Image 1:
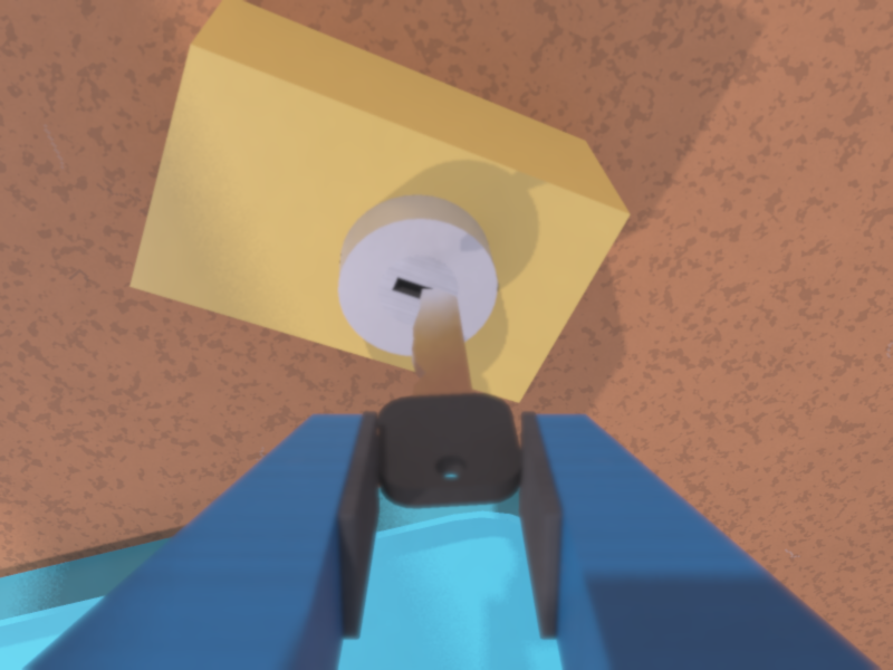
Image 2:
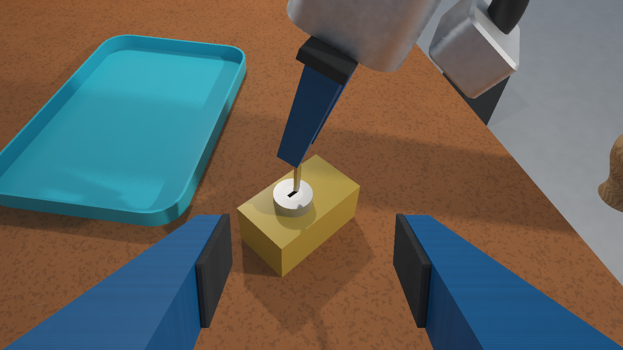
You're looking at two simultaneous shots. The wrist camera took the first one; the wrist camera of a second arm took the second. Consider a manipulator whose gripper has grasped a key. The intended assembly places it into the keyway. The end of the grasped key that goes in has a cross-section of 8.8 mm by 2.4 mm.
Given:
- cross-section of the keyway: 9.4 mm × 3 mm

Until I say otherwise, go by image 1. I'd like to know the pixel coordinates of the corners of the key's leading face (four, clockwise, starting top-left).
(422, 289), (437, 288), (438, 300), (423, 301)
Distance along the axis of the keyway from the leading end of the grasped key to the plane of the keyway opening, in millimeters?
8 mm
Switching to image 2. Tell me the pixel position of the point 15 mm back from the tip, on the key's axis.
(297, 175)
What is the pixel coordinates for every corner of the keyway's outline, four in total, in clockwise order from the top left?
(287, 195), (296, 188), (299, 191), (289, 197)
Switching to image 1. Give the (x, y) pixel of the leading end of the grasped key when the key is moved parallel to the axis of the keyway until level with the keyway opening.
(427, 272)
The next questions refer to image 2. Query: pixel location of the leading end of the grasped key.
(297, 189)
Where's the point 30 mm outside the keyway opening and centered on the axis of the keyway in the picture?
(293, 165)
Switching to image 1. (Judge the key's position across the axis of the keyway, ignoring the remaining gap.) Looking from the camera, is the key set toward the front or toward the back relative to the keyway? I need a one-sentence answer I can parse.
It is set toward the front.
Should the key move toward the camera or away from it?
away
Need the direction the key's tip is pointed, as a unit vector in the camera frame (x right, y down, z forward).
[-0.07, -0.55, 0.83]
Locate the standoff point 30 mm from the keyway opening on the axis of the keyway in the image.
(427, 389)
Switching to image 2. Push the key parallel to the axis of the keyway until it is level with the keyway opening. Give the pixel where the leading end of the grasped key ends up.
(297, 196)
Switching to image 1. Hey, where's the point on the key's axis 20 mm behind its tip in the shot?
(438, 361)
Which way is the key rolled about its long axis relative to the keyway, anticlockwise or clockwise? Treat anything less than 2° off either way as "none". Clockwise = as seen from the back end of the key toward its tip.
anticlockwise
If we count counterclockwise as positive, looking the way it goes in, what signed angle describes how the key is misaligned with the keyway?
24°
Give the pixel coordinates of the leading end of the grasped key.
(430, 294)
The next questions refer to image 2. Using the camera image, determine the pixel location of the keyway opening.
(293, 193)
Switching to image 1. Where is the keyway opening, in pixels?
(418, 291)
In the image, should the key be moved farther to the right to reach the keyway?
No
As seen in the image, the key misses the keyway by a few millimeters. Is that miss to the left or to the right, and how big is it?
To the right, 2 mm
